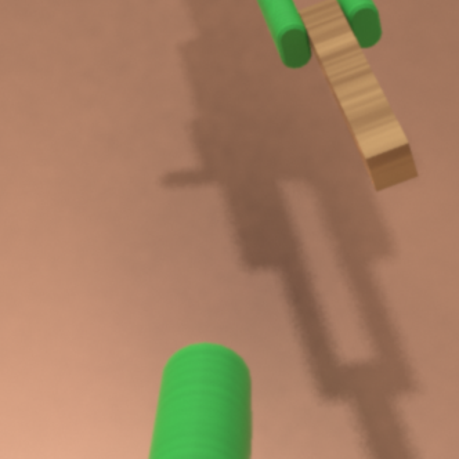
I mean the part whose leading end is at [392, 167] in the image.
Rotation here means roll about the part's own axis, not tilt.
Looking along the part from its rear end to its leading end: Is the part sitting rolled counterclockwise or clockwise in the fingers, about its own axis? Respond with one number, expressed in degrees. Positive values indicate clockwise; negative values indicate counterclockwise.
5
